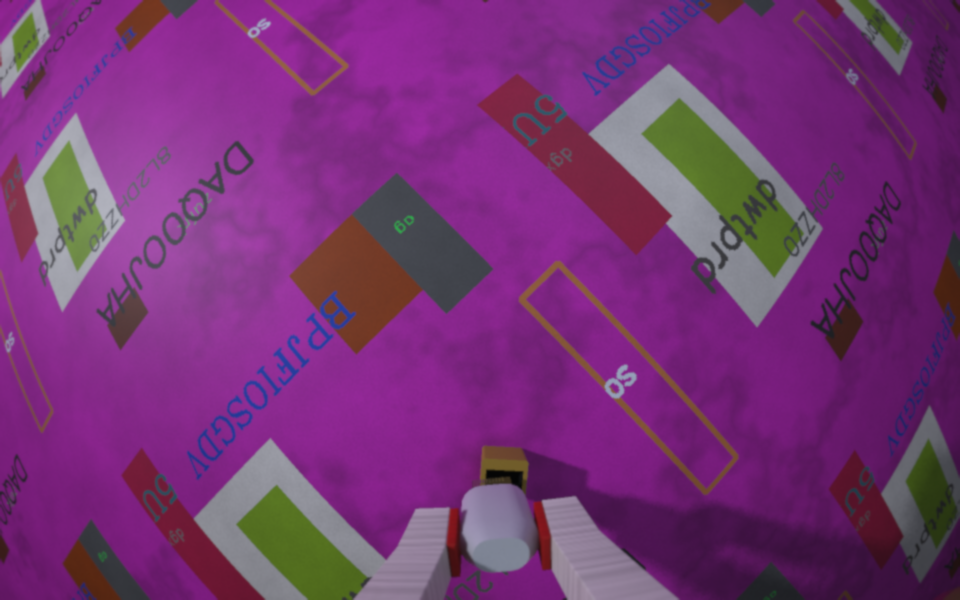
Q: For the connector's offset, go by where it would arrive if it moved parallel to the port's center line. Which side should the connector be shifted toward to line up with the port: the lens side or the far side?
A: the lens side
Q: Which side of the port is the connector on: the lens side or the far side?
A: the far side
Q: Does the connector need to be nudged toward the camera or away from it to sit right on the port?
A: Toward it
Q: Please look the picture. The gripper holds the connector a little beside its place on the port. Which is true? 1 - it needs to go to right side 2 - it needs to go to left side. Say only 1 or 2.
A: 1
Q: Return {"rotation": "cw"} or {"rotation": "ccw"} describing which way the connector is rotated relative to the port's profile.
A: {"rotation": "ccw"}
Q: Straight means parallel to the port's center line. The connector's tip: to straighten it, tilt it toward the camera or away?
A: Away, by 2°.
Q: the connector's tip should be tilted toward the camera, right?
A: no
